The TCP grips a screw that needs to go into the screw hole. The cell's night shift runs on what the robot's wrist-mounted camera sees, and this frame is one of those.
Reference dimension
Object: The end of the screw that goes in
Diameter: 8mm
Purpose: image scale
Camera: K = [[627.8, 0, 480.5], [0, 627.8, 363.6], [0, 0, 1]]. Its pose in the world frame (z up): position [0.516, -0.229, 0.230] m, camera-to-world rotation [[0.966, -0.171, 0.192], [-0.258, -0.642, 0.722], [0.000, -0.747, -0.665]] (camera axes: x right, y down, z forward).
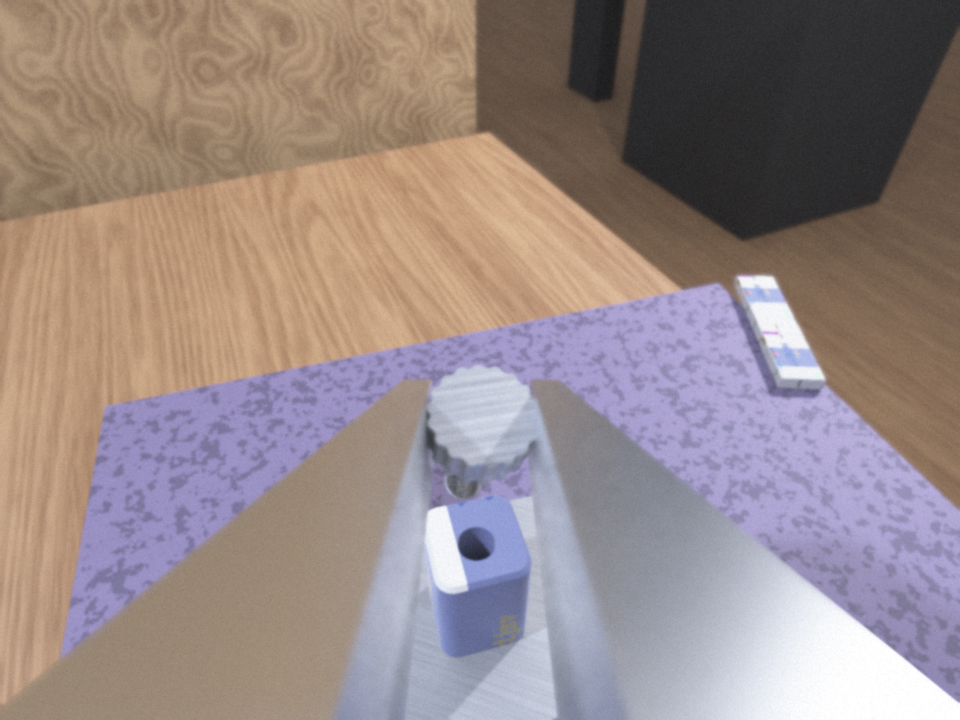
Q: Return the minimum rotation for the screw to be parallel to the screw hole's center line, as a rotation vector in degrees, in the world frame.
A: [-18, -3, 0]
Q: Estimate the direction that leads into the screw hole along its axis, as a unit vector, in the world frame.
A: [0.00, 0.00, -1.00]
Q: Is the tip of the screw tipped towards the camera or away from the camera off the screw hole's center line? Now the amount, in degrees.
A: 16° away
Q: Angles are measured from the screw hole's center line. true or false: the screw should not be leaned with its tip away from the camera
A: true
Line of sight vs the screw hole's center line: 32°
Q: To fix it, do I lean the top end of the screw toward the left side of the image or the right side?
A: Left side
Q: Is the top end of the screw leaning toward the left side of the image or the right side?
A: Right side
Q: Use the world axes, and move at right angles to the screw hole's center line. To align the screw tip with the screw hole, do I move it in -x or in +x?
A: +x
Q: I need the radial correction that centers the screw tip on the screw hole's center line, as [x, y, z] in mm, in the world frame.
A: [1.9, -3.1, 0.0]
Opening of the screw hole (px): [476, 543]
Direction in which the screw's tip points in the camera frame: [-0.14, 0.53, 0.84]
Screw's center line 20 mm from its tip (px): [475, 441]
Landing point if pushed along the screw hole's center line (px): [464, 533]
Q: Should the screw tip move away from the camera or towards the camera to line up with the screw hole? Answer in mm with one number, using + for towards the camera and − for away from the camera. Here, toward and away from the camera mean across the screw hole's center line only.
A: 3
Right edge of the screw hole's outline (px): [495, 543]
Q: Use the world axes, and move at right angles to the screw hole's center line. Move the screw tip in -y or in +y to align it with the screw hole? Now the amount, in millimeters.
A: 3 mm -y
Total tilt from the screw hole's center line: 18°
